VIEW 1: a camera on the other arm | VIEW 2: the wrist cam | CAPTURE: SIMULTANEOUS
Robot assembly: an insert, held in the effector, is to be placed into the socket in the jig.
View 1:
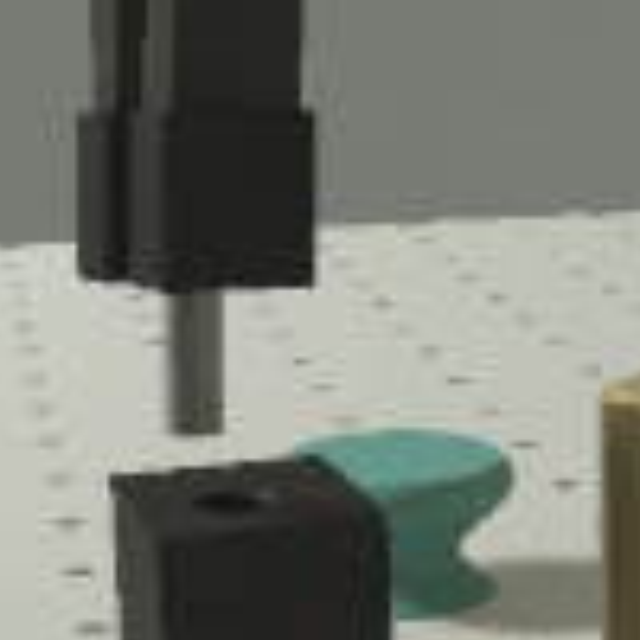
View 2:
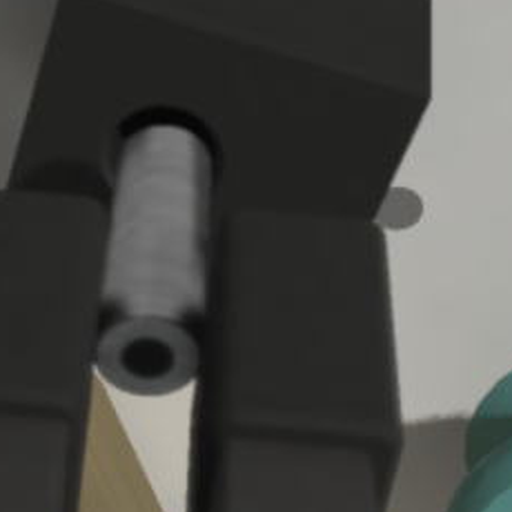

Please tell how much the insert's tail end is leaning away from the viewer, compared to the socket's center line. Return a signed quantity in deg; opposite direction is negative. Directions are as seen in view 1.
6

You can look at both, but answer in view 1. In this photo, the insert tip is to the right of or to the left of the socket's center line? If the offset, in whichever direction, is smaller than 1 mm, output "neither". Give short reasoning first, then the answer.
Tip at [194, 433], socket at [234, 501]
Gap along the axis ≈ 7.8 mm
Pushed straight in, it lands at [197, 505]
Its miss has a component of 37.0 px to the left
Scale that way ≈ 9.47 px/mm
Offset = 37.0 / 9.47 = 3.9 mm
Answer: Left
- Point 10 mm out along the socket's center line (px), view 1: [230, 409]
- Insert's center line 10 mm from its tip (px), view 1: [192, 337]
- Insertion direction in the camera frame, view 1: [0.00, 0.97, 0.22]
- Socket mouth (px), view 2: [161, 159]
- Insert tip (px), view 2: [163, 167]
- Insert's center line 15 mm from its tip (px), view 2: [151, 305]
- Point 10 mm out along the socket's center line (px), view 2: [142, 231]
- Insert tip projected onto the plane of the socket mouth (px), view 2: [177, 112]

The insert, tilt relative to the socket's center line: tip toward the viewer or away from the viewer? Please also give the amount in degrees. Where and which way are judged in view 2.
Toward, 3°

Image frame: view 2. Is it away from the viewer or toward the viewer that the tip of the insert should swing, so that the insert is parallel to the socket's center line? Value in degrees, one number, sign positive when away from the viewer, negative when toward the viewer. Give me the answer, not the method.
3
